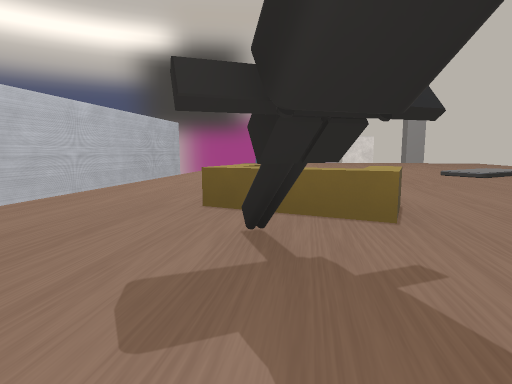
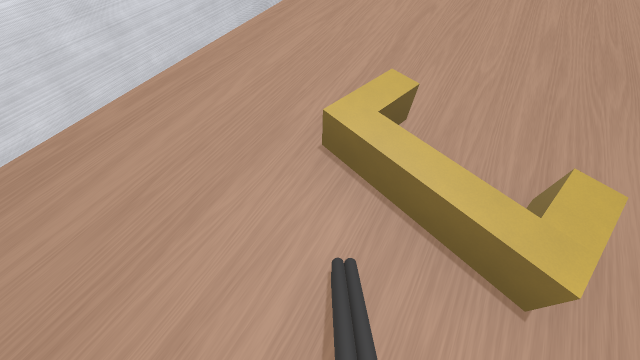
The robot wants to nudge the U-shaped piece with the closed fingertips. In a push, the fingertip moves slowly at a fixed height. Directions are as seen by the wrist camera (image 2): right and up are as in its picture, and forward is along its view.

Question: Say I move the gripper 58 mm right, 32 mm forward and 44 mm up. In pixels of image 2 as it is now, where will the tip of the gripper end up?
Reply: (435, 178)

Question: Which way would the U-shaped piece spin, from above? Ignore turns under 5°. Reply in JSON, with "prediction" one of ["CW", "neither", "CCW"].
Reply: {"prediction": "neither"}

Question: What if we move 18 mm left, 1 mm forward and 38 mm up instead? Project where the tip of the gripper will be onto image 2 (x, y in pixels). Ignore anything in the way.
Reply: (305, 192)

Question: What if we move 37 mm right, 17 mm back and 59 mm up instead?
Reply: (438, 140)
